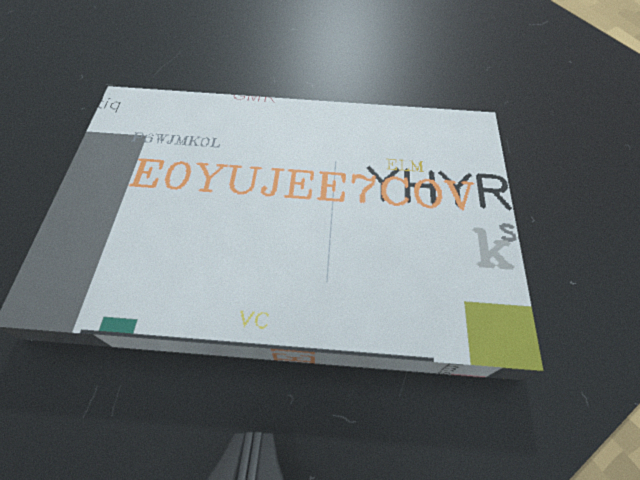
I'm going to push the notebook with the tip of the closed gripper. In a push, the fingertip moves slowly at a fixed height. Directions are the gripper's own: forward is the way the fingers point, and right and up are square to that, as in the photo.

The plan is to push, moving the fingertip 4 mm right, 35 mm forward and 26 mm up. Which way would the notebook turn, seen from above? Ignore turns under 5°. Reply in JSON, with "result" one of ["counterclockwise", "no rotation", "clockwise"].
{"result": "no rotation"}
